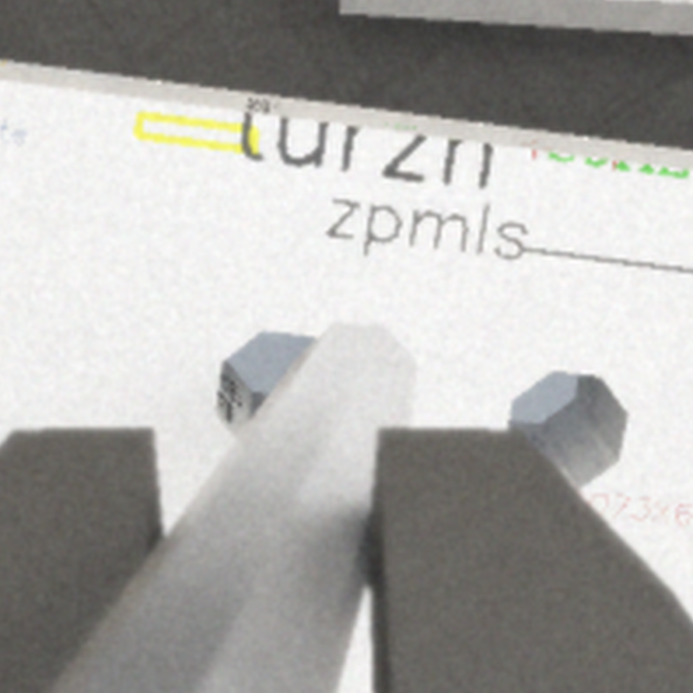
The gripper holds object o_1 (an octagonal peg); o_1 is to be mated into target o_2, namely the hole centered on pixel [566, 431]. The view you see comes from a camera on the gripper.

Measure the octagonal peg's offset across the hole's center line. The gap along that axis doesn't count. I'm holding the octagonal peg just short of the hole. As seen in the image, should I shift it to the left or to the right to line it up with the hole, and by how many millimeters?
To the right, 17 mm

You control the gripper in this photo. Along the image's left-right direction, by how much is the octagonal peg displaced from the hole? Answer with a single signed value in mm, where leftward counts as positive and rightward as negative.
+17 mm

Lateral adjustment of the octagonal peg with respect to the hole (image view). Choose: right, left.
Right

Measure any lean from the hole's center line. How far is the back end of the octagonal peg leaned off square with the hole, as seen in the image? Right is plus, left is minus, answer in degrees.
-7°

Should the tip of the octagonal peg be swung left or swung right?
It should be swung left.

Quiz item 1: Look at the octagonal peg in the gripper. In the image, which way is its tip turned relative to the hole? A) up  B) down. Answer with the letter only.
B

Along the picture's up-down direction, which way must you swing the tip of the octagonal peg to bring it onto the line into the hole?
Upward

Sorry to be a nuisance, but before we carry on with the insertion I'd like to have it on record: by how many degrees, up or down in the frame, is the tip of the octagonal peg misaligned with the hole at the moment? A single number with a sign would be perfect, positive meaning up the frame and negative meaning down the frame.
-3°

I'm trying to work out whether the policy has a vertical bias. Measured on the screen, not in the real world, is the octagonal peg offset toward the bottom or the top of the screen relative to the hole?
Top

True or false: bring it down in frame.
True

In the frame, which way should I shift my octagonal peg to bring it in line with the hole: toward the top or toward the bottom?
bottom
